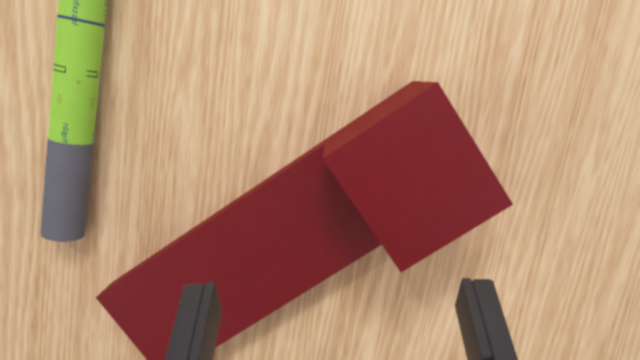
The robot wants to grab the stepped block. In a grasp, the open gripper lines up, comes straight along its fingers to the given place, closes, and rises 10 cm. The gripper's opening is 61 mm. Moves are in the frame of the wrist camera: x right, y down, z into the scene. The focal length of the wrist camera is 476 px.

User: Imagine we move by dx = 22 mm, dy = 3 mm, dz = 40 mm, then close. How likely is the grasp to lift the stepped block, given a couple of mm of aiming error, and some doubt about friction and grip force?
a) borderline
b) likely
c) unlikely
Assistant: c

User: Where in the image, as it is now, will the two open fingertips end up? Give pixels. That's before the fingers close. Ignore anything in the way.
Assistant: [307, 275] and [487, 272]

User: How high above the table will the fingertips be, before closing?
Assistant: 41 mm

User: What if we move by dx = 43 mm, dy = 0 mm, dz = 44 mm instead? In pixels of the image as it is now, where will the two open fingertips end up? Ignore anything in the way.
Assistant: [367, 264] and [544, 261]

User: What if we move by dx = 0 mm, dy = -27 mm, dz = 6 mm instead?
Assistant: [223, 191] and [450, 186]

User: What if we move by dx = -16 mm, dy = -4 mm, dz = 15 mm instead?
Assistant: [174, 269] and [386, 265]
